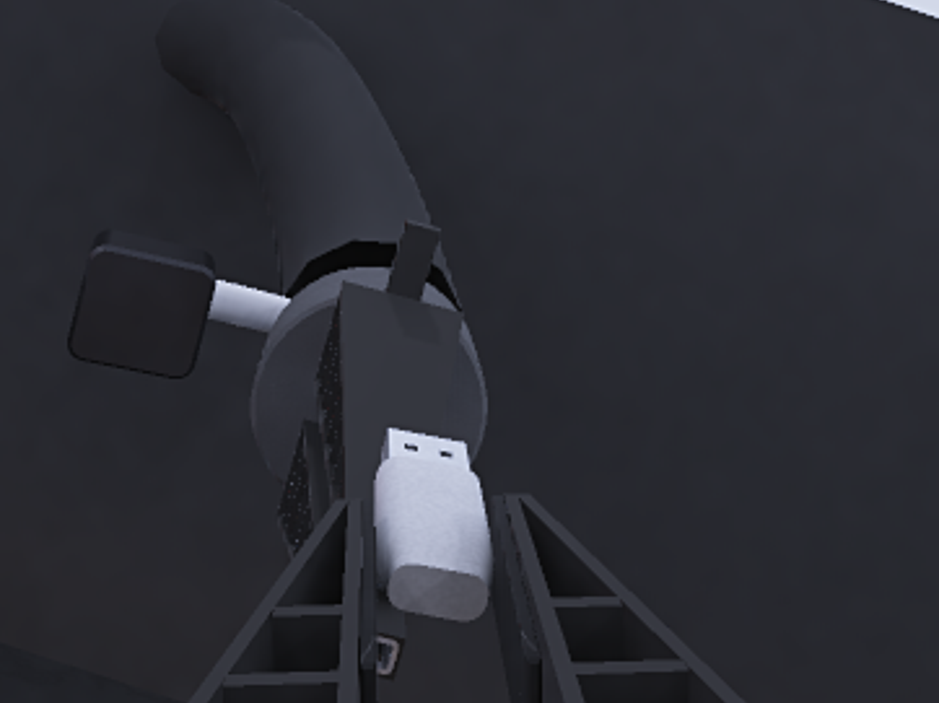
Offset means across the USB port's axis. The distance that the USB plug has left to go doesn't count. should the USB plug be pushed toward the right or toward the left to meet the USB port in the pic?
toward the left
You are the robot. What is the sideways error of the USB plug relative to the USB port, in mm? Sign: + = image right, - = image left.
+11.7 mm
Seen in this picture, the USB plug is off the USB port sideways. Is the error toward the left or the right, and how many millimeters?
Toward the right, 11.7 mm
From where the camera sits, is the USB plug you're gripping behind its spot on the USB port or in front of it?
In front
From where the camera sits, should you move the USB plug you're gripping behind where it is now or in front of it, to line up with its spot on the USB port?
Behind
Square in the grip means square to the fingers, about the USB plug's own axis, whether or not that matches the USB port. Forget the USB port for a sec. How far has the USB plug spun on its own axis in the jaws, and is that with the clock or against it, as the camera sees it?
13.4 degrees with the clock
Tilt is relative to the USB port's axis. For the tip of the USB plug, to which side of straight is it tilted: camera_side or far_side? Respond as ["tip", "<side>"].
["tip", "camera_side"]
